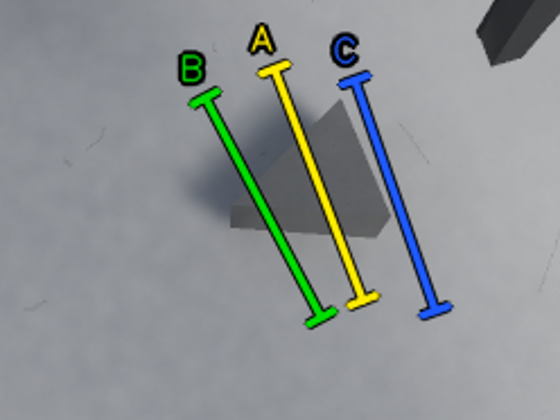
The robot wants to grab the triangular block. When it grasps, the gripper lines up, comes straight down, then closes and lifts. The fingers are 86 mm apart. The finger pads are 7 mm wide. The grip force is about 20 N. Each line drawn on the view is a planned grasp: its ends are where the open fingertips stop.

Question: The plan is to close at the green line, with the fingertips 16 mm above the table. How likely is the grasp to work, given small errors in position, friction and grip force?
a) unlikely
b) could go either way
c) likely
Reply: c
